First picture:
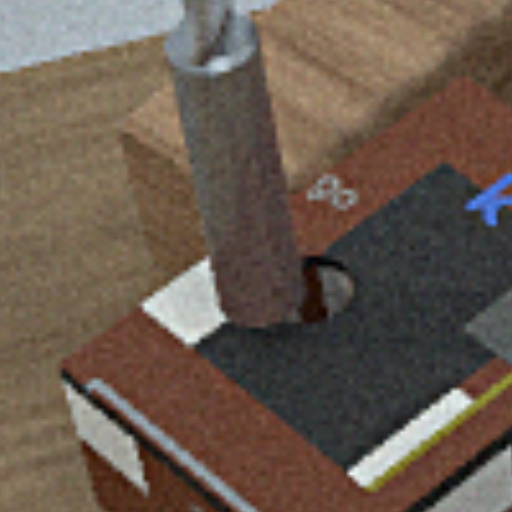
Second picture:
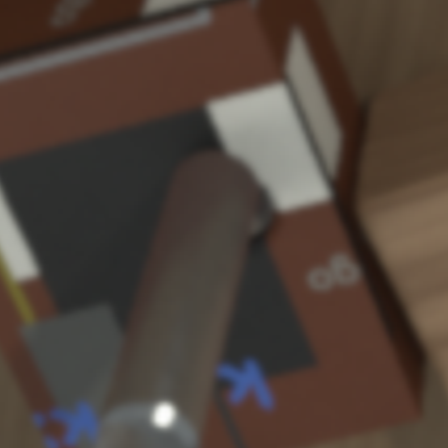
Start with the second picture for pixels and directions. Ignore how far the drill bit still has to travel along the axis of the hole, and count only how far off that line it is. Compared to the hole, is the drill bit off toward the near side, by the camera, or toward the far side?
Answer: Toward the near side, 4.7 mm.
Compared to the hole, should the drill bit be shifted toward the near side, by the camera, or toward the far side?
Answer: Toward the far side, 4.7 mm.
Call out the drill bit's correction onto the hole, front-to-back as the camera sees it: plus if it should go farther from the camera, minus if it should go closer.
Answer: +4.7 mm
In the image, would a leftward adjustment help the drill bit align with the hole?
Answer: No
